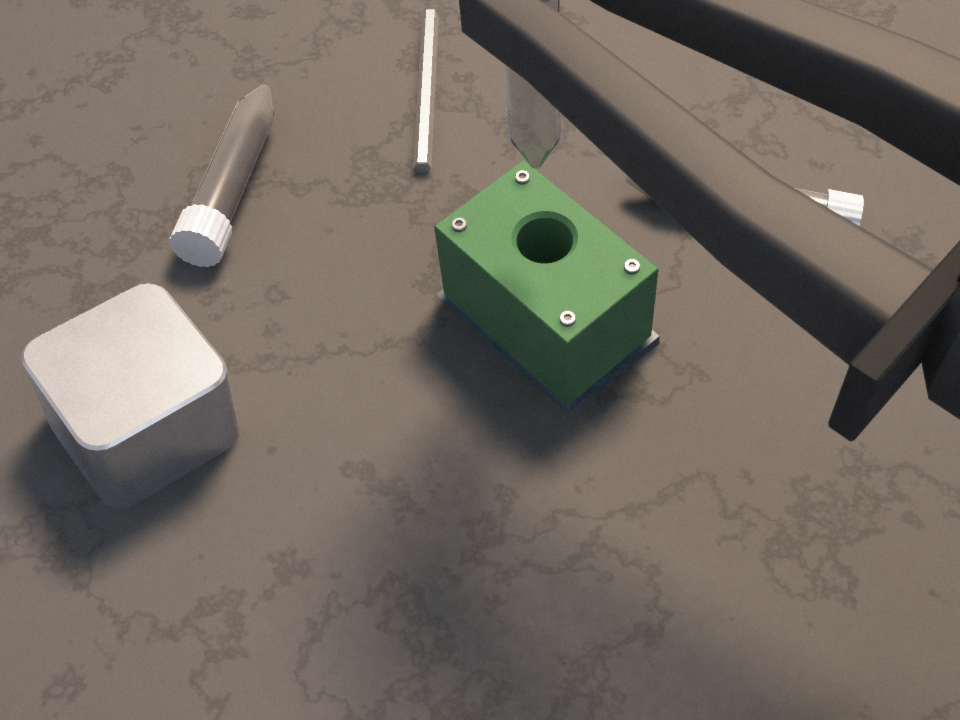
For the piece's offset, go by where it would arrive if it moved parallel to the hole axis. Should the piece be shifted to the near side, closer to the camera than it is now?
Yes
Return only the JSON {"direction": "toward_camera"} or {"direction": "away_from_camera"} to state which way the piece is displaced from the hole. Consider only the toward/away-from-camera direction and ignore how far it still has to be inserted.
{"direction": "away_from_camera"}
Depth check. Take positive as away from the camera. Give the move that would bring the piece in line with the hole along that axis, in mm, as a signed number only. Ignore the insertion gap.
-4.8
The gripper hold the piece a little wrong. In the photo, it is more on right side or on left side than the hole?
Left side
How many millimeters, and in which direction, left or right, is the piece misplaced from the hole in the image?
1.9 mm, left
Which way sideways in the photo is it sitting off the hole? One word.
left
